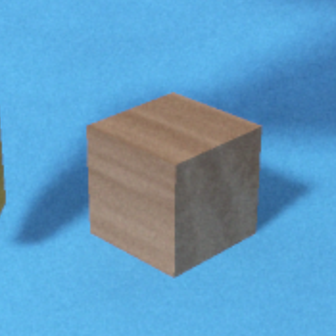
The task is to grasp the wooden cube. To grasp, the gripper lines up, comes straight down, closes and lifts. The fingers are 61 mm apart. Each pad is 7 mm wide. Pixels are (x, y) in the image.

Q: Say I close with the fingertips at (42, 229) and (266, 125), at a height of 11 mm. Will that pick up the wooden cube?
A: Yes
